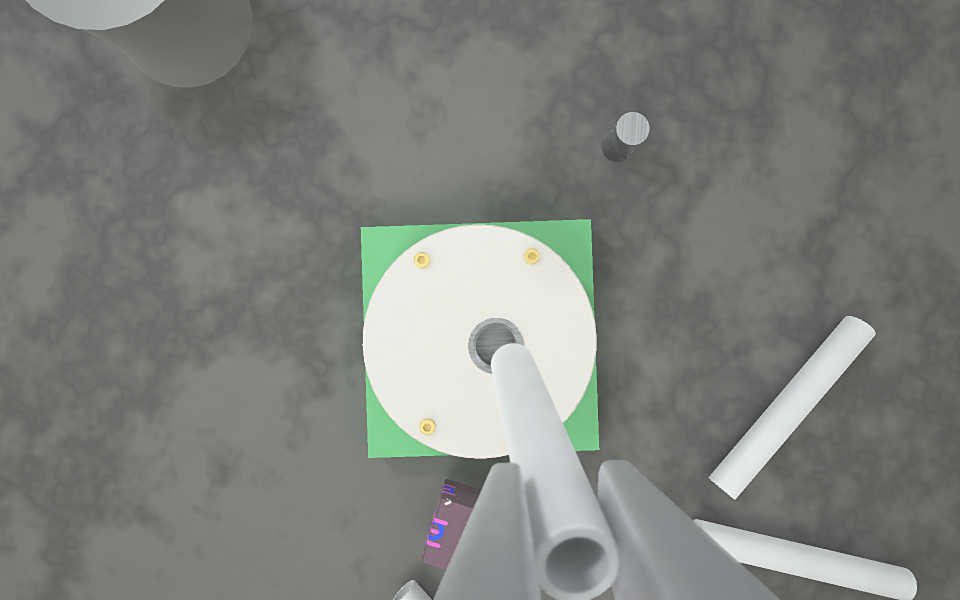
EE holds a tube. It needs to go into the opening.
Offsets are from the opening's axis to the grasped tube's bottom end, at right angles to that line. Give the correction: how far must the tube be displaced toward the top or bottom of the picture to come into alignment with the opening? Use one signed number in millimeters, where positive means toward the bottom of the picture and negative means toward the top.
-2.8 mm
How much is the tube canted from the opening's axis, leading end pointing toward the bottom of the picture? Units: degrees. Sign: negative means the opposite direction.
-12.9
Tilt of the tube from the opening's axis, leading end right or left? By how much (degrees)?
Left, 2.8°
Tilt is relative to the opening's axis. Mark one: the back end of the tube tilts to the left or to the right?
right
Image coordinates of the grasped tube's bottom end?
[512, 364]
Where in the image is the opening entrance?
[496, 346]
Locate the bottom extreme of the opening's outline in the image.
[496, 366]
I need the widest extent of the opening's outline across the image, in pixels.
41 px
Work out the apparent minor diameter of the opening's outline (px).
41 px
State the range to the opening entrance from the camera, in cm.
24.4 cm
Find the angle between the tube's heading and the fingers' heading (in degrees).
6.5°
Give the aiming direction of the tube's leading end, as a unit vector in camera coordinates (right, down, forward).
[-0.05, -0.21, 0.98]
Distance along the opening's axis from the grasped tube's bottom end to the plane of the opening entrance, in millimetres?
Can't tell exactly when looking along the axis: roughly 37 to 63 mm. A side view would help.
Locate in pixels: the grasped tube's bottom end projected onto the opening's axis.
[500, 355]
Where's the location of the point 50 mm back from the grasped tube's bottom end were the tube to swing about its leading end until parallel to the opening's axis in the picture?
[523, 384]
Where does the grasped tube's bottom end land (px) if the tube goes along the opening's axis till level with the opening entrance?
[506, 352]
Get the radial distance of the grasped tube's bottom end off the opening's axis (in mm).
5.1 mm
